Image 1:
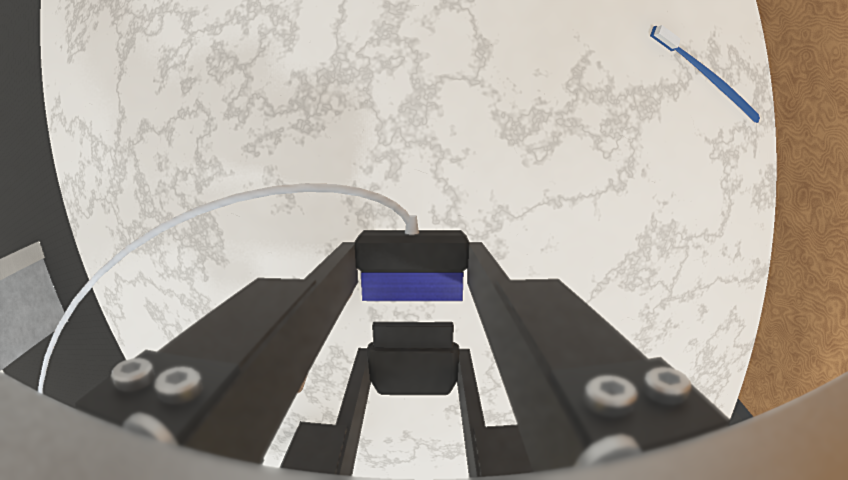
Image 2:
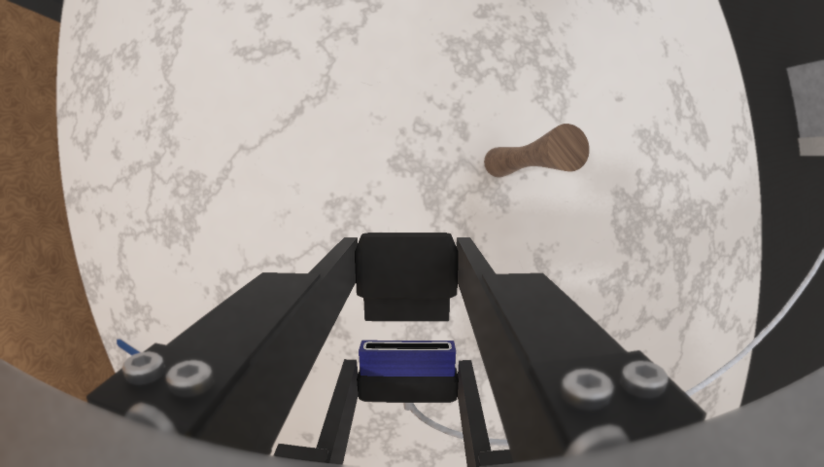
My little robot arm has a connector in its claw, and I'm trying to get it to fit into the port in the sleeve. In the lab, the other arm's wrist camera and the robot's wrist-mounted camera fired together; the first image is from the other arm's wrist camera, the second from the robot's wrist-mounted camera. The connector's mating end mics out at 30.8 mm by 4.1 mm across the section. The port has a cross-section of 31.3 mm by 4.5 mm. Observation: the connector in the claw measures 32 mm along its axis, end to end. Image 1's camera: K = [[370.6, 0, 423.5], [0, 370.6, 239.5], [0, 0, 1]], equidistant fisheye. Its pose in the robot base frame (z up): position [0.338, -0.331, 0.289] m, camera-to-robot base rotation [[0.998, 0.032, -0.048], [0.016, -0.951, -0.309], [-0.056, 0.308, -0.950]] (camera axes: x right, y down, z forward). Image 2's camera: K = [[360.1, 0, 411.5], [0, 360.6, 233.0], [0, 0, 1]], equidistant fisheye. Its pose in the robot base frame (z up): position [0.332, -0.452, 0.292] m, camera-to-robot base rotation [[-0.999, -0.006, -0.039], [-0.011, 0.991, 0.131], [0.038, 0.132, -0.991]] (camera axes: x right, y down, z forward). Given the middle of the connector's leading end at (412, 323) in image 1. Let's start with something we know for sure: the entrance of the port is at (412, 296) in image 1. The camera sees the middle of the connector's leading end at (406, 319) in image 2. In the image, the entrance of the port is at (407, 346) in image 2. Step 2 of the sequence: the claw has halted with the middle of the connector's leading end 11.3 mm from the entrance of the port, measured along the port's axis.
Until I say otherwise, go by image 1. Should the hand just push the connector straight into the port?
Yes. It's lined up and straight, so push it straight in.

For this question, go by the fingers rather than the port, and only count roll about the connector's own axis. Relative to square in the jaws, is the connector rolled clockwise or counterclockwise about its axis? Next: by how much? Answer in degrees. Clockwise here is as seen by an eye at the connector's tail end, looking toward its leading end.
0°
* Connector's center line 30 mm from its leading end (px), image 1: (413, 386)
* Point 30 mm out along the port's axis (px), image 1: (413, 364)
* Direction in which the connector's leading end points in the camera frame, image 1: [0.00, -0.97, -0.26]
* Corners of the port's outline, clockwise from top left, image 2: (367, 342), (448, 343), (449, 348), (365, 348)
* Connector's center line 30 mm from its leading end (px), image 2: (406, 239)
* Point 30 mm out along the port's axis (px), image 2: (406, 270)
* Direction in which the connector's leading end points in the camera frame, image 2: [0.01, 0.98, 0.19]
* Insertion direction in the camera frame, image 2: [0.01, 0.98, 0.18]
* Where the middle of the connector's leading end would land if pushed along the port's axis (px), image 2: (407, 346)
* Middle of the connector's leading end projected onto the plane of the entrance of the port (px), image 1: (412, 296)
